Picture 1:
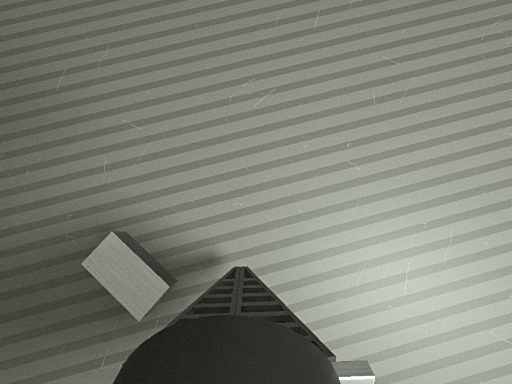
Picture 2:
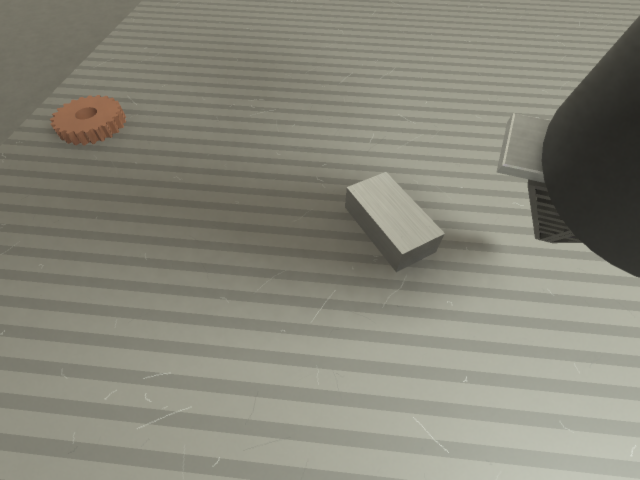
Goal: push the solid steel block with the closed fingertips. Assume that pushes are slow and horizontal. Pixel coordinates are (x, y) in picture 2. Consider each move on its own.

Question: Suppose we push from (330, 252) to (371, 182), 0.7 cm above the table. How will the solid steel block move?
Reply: It slides, and turns clockwise by about 35° (seen from above).

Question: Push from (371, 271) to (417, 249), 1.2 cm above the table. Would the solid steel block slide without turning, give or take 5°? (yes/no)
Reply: no

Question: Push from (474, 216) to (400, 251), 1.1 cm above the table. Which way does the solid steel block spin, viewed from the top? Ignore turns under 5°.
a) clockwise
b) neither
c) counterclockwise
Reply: a

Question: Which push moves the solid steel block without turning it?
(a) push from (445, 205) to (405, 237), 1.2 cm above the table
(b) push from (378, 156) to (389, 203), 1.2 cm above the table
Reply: (b)

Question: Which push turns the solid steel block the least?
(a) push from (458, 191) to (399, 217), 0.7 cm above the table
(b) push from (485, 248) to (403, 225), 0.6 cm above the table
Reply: (a)

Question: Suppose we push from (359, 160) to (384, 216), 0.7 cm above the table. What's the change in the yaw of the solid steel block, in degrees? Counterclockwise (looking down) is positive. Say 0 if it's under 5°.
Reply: 0

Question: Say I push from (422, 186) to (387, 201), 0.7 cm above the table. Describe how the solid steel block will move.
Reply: It slides, and turns counterclockwise by about 30° (seen from above).

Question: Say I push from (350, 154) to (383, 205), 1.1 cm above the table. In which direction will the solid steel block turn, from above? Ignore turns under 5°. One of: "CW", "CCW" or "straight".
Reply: straight

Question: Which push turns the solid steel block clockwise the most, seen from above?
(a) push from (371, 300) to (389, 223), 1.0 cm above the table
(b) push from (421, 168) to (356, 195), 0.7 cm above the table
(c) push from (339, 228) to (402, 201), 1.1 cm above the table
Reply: (c)

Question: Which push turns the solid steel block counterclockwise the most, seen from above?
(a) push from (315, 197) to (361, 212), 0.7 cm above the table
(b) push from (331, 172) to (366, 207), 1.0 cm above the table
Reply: (b)
